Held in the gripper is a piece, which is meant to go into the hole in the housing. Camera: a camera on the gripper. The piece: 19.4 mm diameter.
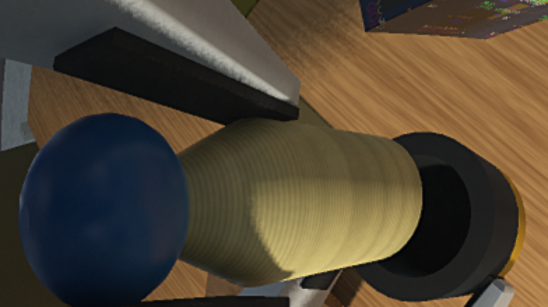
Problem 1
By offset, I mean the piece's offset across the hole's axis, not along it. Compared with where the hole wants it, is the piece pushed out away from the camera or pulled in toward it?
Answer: Pushed out
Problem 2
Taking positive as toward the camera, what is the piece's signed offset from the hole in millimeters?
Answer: -2 mm
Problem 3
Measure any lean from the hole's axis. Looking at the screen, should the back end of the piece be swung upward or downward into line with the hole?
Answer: upward
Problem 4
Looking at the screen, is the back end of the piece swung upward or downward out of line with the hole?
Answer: downward
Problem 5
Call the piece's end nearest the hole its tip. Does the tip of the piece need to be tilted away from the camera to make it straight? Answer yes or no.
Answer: yes
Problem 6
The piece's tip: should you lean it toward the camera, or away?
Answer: away
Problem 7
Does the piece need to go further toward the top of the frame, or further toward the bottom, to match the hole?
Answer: Further toward the bottom
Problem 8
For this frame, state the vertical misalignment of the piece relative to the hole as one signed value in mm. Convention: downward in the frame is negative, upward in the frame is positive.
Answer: +1 mm
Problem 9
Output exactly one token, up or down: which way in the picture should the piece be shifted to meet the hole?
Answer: down
